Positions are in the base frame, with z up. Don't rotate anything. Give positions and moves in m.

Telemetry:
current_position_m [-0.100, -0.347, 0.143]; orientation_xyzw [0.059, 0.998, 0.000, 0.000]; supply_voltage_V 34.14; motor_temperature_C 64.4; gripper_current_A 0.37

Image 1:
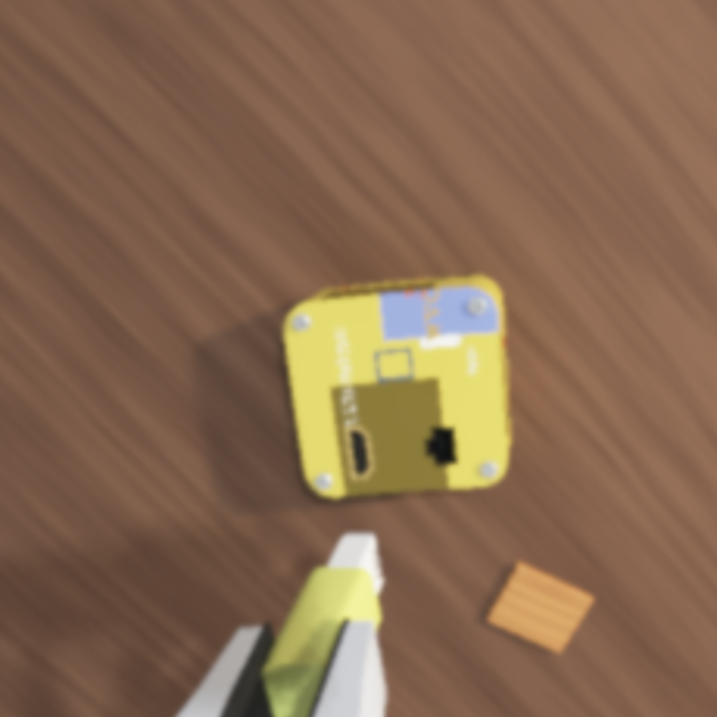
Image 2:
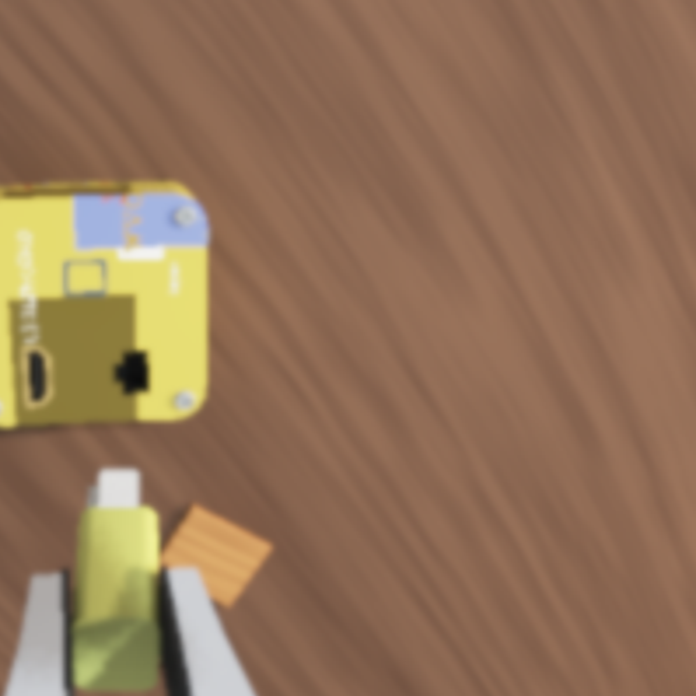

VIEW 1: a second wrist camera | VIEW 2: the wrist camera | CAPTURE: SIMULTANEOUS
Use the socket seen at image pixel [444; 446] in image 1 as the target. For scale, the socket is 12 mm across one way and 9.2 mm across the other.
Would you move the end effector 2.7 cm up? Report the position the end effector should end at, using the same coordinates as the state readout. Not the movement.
[-0.100, -0.347, 0.170]
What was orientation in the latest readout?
[0.059, 0.998, 0.000, 0.000]
